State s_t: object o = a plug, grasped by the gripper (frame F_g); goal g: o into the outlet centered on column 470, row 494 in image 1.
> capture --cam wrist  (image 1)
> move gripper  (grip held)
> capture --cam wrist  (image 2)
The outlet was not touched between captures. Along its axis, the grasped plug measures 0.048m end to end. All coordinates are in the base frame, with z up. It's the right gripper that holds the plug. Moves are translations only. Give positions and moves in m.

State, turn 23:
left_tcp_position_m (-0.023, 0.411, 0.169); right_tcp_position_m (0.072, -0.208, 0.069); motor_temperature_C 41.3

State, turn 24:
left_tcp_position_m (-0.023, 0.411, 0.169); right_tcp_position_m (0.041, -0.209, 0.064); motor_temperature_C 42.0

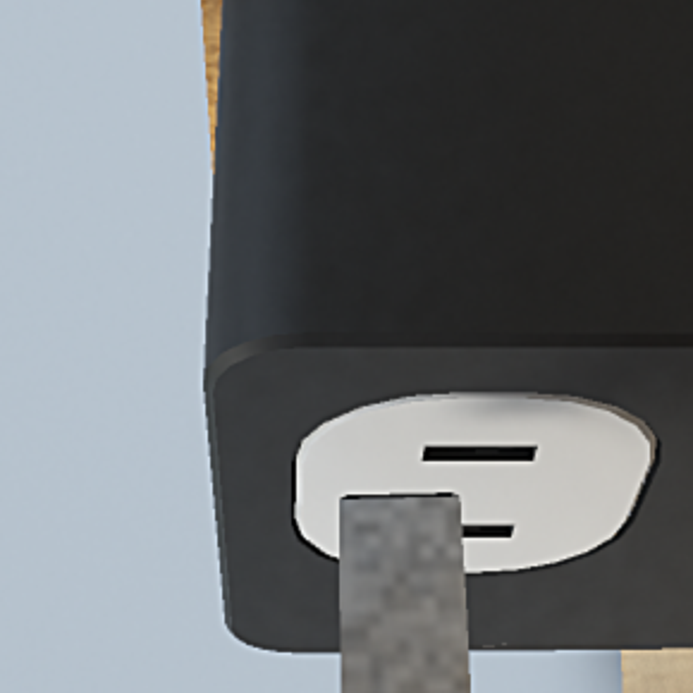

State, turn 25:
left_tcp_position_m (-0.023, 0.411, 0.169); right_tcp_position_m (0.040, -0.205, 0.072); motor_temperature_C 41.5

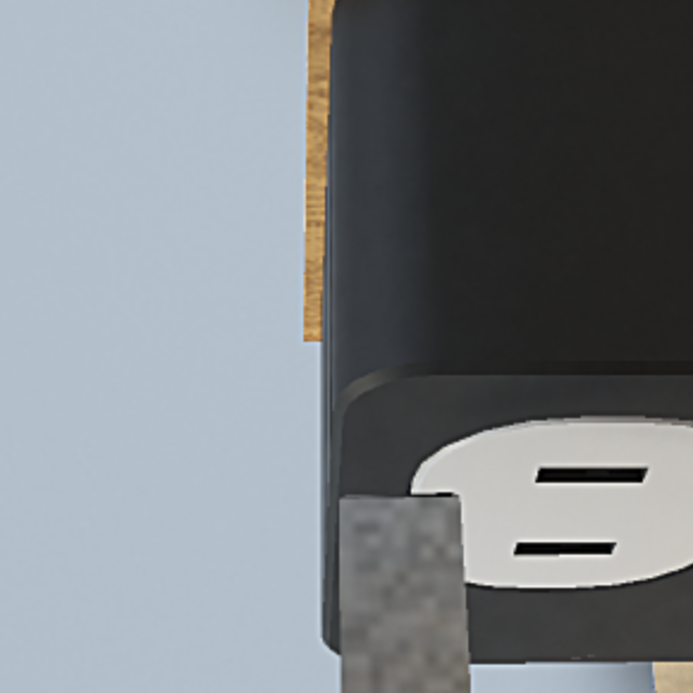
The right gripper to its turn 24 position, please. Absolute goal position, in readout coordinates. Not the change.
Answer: (0.041, -0.209, 0.064)

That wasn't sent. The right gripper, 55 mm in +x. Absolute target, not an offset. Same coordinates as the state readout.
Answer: (0.095, -0.205, 0.072)
